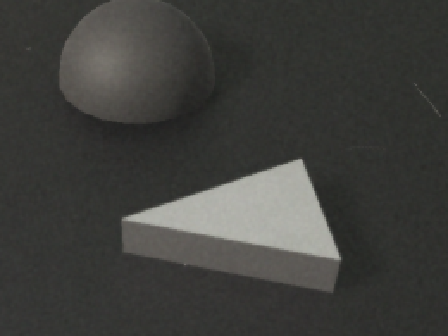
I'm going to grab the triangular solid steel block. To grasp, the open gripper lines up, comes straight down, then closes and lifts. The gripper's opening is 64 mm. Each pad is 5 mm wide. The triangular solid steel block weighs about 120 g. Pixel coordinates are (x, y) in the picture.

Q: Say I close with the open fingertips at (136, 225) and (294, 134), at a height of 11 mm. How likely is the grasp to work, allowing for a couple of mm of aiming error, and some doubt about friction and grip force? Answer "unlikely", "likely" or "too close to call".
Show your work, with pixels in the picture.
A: Way in: a finger hits the triangular solid steel block at (129, 217).
Answer: unlikely
